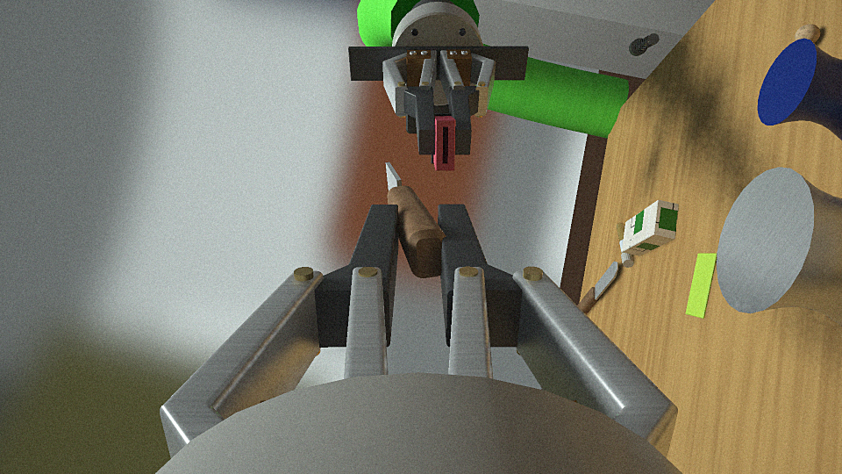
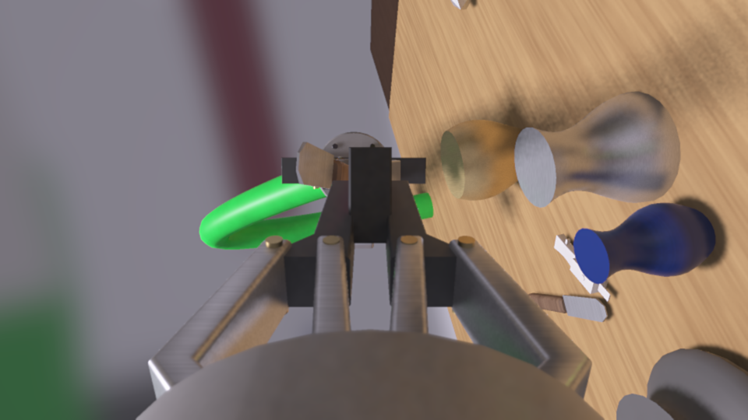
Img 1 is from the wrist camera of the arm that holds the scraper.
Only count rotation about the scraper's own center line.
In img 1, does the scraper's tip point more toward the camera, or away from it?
away
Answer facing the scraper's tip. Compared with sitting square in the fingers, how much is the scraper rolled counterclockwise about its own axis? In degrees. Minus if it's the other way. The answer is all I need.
-5
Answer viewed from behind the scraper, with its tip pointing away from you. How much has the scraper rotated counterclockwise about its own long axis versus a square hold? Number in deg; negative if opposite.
5
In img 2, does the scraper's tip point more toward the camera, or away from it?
toward
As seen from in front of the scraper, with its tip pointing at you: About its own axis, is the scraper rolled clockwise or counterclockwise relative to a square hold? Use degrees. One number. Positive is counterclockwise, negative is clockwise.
-5
